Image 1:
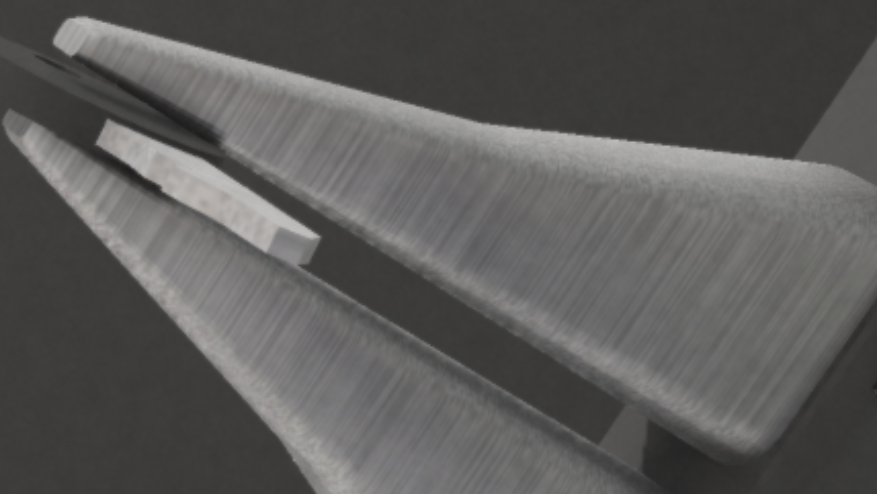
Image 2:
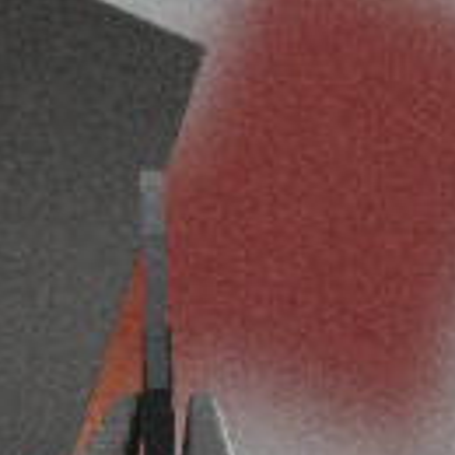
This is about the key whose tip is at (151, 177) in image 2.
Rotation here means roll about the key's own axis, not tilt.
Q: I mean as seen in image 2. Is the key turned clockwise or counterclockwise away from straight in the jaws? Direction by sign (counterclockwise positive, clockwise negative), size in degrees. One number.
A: +7
